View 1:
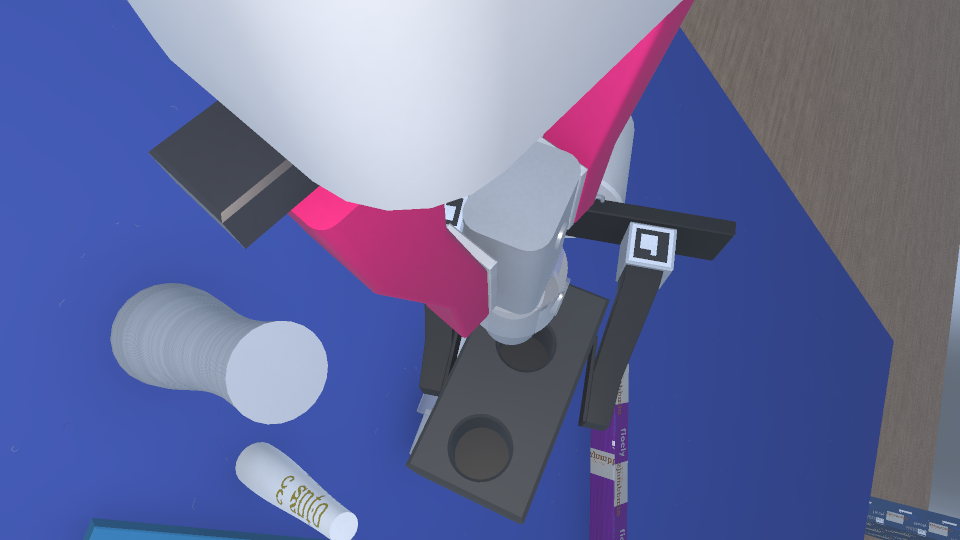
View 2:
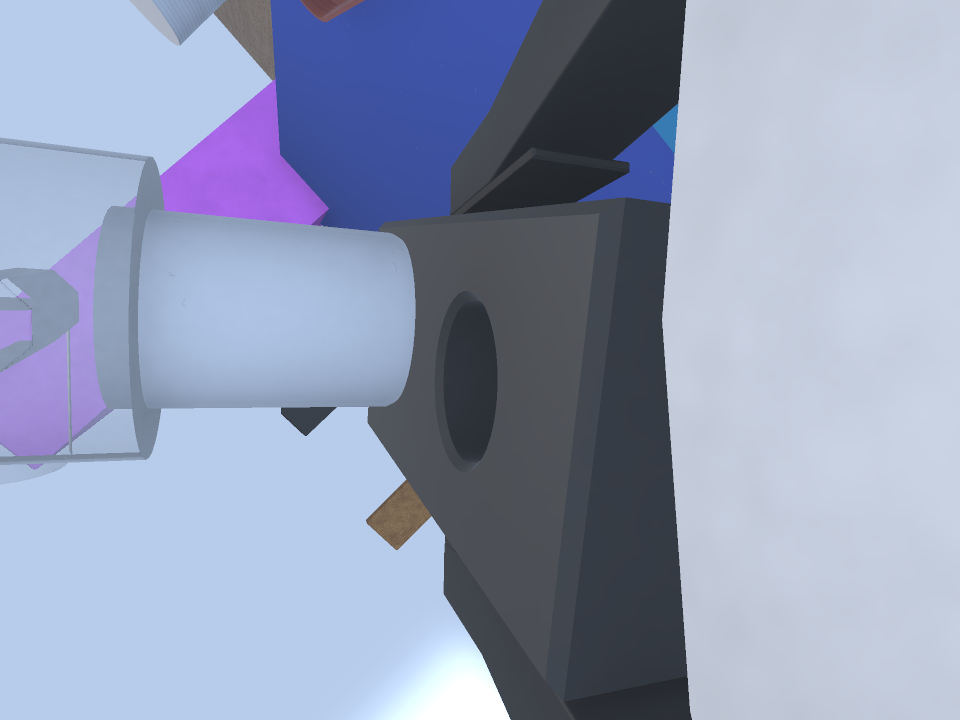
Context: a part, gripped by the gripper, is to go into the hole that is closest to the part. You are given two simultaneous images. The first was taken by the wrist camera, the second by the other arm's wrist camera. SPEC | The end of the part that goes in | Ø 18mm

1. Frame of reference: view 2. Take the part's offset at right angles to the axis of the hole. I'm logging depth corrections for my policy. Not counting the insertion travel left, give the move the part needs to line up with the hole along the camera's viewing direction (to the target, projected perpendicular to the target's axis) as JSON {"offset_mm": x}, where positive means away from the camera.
{"offset_mm": 3.6}
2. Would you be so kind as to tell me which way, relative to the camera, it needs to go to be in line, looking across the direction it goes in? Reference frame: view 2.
Away from the camera
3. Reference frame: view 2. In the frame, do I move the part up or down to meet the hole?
down
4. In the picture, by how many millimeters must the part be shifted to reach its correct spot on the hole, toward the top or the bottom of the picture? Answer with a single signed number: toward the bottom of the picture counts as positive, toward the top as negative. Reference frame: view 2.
+6.4 mm
